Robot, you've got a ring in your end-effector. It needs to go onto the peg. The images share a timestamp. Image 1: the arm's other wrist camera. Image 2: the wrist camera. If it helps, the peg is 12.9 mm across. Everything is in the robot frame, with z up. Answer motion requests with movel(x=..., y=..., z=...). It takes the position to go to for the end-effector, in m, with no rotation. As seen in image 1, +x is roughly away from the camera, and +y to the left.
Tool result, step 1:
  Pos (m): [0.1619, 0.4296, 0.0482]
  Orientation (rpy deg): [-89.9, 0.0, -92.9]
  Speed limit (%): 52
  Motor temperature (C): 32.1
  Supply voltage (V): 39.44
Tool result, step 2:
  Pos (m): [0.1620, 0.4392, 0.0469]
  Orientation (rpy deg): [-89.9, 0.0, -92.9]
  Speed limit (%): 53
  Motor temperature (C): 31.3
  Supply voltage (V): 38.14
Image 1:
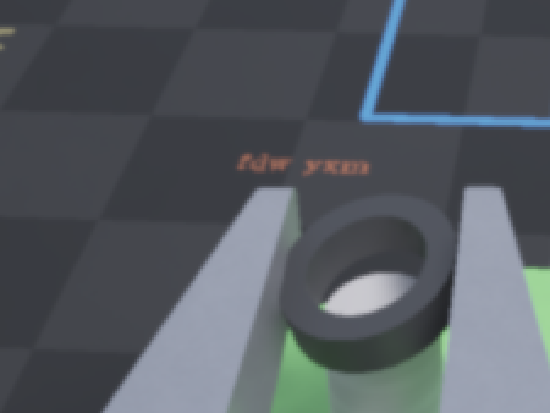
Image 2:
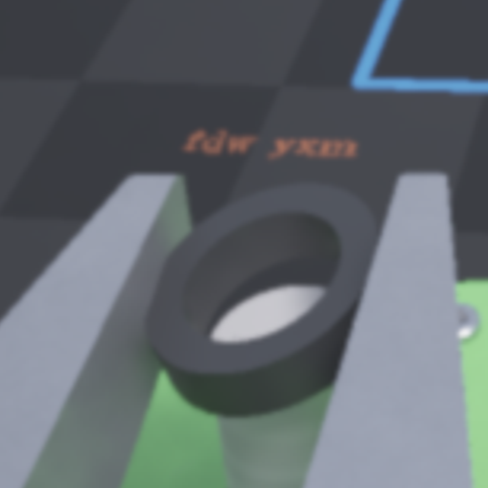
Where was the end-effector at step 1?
[0.1619, 0.4296, 0.0482]

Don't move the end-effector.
movel(x=0.1620, y=0.4392, z=0.0469)

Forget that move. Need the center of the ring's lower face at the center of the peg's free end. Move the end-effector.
movel(x=0.1620, y=0.4391, z=0.0447)
